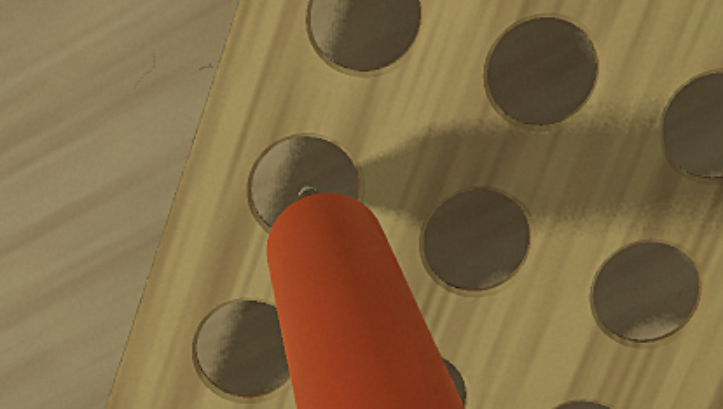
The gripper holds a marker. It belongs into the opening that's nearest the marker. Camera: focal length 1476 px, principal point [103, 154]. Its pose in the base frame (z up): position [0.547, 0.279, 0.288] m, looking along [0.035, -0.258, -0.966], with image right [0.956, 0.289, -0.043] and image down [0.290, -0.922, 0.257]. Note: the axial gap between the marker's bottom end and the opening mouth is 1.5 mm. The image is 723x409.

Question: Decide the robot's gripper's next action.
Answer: It's lined up and straight, so guide it straight in.

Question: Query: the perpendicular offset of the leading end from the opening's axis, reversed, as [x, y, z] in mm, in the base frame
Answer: [0.0, -0.2, 0.0]

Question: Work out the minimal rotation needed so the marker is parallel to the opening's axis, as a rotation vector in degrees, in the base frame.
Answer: [0, 0, 0]

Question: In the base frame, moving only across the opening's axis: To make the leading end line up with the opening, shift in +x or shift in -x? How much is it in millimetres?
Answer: 0.0 mm

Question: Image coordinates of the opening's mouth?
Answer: [305, 189]

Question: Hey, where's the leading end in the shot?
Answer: [306, 191]

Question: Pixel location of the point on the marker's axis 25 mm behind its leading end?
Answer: [321, 235]

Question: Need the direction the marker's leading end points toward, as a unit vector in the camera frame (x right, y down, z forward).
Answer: [0.04, -0.26, 0.97]

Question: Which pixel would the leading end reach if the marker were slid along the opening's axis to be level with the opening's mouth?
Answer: [306, 188]
